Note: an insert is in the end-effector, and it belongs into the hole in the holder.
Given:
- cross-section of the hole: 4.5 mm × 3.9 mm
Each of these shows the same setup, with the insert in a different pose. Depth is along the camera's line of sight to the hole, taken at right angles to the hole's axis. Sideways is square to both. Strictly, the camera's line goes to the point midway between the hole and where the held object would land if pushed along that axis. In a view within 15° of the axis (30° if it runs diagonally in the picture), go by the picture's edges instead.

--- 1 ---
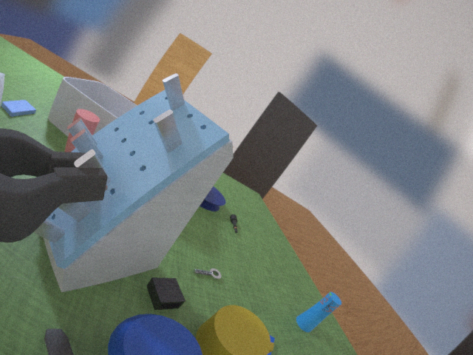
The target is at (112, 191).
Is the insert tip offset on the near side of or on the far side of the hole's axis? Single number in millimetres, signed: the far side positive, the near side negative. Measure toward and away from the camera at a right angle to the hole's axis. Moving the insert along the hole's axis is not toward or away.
0.4

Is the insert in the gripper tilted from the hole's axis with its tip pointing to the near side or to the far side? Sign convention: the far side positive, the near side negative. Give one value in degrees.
10.1

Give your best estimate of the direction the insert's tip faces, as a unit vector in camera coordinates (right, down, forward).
[-0.18, 0.52, 0.84]

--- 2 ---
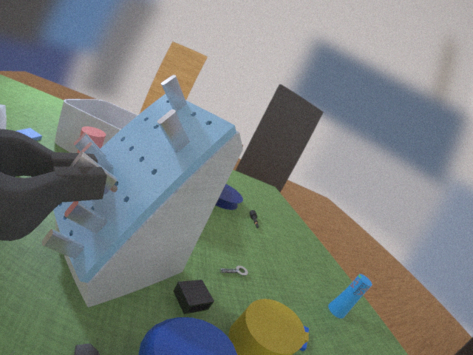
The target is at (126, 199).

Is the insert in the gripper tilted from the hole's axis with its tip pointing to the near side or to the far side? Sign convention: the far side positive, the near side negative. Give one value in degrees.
-6.9

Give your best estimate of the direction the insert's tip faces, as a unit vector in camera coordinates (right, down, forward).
[0.29, 0.49, 0.82]

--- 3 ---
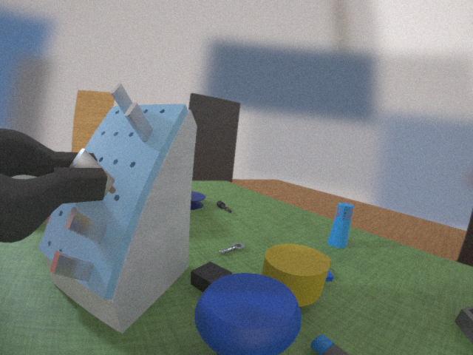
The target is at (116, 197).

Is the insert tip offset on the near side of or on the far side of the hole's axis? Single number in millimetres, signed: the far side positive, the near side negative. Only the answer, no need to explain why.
-4.2

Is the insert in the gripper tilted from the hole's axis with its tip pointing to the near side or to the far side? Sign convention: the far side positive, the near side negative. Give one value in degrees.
-7.7

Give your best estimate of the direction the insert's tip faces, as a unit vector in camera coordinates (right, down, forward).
[0.24, 0.57, 0.79]

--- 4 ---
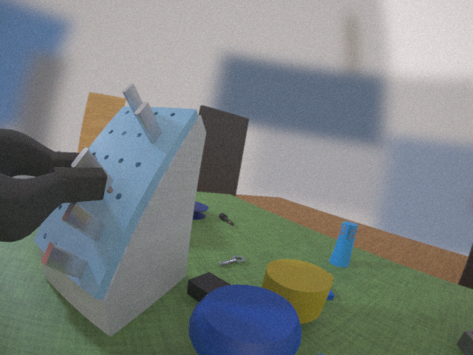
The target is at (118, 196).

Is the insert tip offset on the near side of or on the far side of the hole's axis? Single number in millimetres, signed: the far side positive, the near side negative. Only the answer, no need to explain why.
1.0

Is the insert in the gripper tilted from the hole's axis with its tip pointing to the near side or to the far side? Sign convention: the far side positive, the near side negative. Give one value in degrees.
1.0

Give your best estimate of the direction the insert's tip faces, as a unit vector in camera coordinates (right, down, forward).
[0.09, 0.58, 0.81]

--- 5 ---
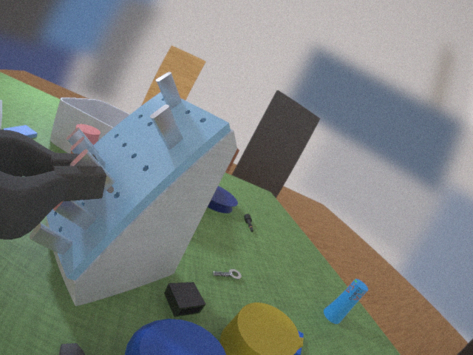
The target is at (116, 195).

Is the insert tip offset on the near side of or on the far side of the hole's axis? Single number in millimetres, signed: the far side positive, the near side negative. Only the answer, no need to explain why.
0.0

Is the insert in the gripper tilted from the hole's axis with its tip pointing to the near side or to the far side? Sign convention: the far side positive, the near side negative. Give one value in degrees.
0.0

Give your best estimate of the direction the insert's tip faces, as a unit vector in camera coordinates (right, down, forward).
[0.12, 0.56, 0.82]

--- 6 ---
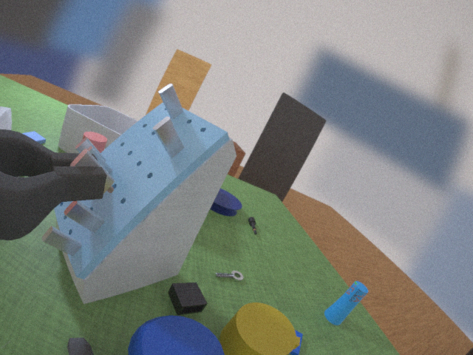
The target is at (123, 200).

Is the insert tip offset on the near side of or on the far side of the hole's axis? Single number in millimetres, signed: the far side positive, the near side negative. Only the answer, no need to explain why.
-4.2

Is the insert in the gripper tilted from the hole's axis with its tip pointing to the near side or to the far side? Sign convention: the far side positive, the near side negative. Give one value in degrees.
1.9

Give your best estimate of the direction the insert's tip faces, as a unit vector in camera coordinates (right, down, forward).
[0.12, 0.56, 0.82]

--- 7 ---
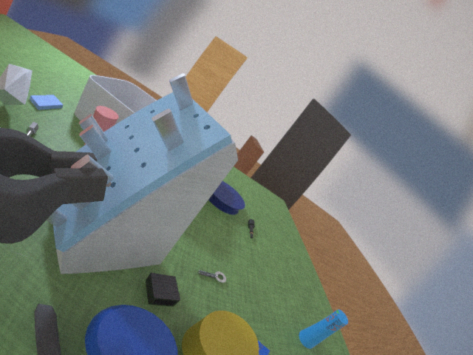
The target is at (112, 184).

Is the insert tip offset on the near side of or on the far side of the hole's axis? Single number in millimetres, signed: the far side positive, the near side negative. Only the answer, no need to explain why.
-7.0

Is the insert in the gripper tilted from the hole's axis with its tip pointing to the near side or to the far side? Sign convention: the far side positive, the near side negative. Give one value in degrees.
15.9

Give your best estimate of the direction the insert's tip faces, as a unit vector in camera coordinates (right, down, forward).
[-0.07, 0.35, 0.93]

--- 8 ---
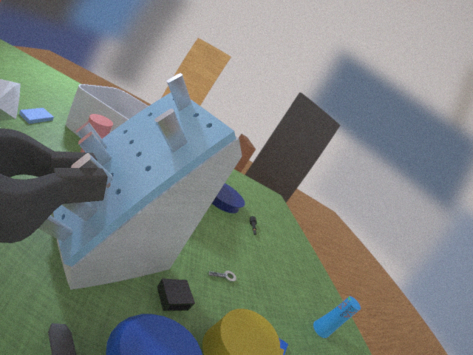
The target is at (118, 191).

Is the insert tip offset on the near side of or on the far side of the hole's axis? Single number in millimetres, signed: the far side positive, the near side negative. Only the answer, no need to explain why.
0.3

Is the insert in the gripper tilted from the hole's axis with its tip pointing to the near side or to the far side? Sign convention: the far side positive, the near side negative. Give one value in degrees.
15.5

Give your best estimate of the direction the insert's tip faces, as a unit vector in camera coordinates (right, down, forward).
[-0.08, 0.39, 0.92]
